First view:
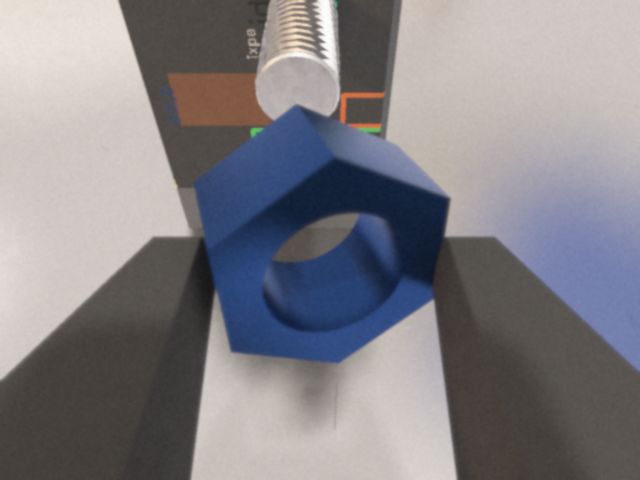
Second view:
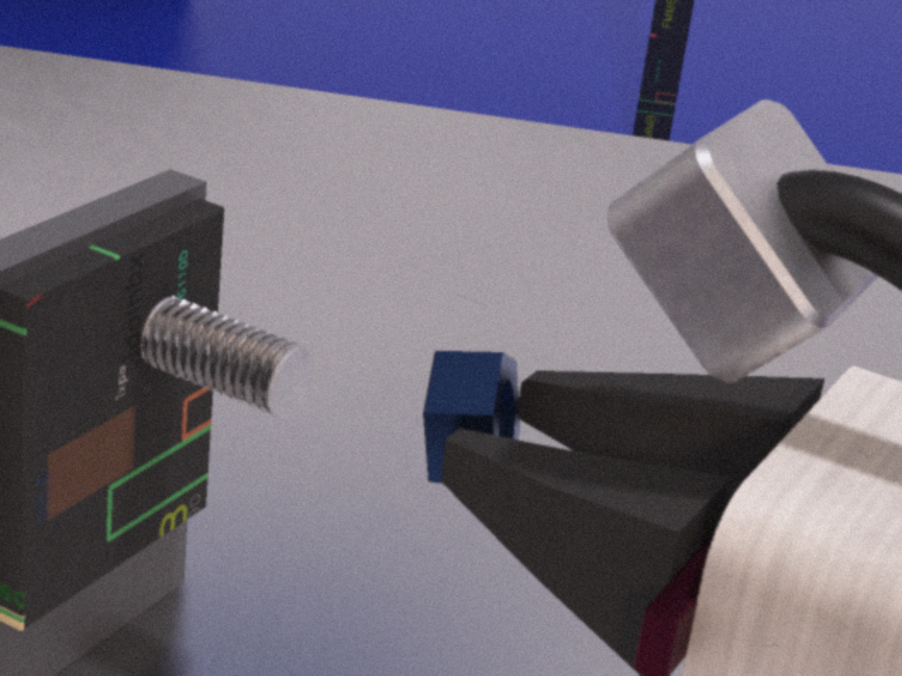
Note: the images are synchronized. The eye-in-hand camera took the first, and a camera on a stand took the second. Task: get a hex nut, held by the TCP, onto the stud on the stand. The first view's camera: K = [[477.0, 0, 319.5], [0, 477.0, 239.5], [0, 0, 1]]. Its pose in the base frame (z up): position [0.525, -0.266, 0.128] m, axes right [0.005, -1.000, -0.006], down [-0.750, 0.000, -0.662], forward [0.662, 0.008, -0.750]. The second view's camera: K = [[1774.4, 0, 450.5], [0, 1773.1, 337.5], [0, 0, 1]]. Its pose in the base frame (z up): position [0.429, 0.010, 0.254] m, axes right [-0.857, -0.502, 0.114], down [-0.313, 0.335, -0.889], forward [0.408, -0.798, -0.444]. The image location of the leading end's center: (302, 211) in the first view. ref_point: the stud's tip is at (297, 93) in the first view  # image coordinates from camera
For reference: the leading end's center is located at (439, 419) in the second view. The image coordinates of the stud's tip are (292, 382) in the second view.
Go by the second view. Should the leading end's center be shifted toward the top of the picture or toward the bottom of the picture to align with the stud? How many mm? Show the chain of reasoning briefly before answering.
Leading end at (439, 419), stud at (292, 382)
Gap along the axis ≈ 33.5 mm
Pushed straight on, it lands at (299, 364)
Its miss has a component of 18.7 px toward the top of the picture
Scale that way ≈ 4.88 px/mm
Offset = 18.7 / 4.88 = 3.8 mm
Answer: down, 3.8 mm
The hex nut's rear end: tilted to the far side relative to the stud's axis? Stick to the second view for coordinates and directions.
yes
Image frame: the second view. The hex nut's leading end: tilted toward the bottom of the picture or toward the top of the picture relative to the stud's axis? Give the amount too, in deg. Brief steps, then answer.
Leading end at (439, 419)
10 mm back along its center line: (489, 420)
If it were straight, that would be at (483, 436)
The difference has a component of 16.6 px toward the top of the picture
At about 5.11 px/mm, that's 16.6 / 5.11 = 3.2 mm
Its rear end leans asin(3.2 / 10) = 19° that way, so its leading end points toward the bottom of the picture
Answer: down, 19 deg
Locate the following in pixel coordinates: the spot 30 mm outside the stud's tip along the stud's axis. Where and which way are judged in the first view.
(289, 210)
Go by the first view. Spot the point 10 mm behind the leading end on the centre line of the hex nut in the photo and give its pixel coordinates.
(326, 258)
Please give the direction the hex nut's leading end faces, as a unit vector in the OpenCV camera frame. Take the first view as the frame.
[-0.30, -0.57, 0.76]
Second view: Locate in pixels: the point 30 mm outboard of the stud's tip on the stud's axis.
(417, 431)
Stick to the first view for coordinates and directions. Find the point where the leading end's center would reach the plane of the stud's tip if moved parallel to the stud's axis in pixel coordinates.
(308, 77)
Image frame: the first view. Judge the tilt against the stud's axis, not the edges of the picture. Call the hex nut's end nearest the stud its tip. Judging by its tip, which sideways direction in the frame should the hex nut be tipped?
Right
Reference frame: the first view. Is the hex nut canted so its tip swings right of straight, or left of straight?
Left
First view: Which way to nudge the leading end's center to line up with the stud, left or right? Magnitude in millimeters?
left, 1.8 mm
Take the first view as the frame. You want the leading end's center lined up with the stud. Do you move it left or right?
left
